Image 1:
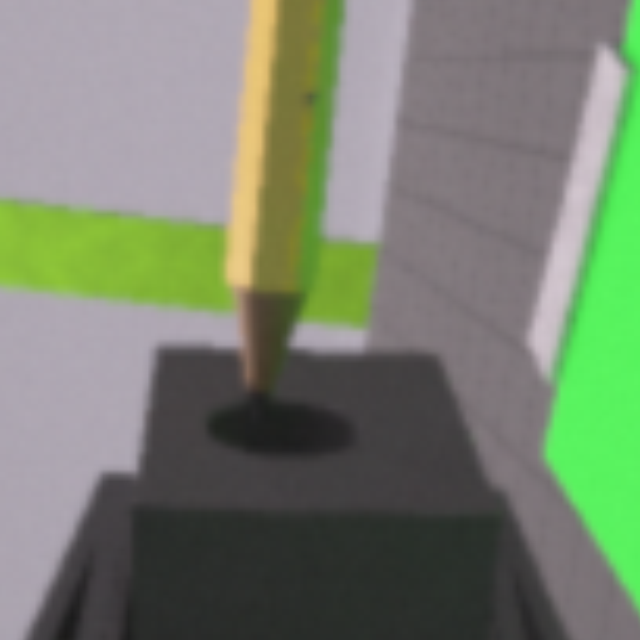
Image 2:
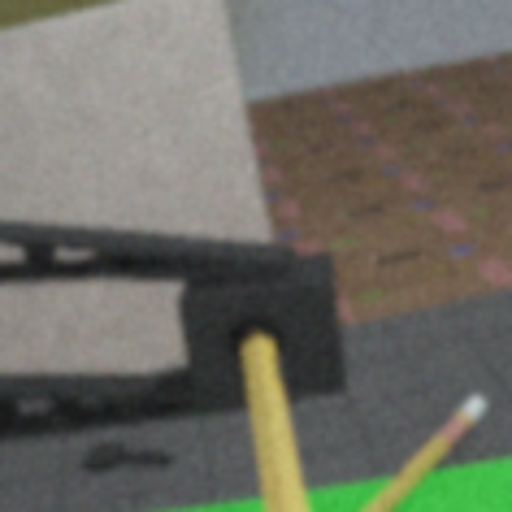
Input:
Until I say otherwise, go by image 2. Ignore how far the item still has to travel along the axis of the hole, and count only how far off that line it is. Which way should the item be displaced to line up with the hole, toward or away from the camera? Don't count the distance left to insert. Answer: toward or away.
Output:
away

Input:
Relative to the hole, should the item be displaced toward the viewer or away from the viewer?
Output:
Away from the viewer

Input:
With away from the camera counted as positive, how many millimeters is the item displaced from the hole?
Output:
-2 mm

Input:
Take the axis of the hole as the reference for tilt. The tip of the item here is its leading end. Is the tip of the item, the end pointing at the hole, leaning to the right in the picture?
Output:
No

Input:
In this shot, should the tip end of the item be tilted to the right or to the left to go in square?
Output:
It should be tilted to the right.

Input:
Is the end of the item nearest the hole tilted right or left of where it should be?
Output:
left
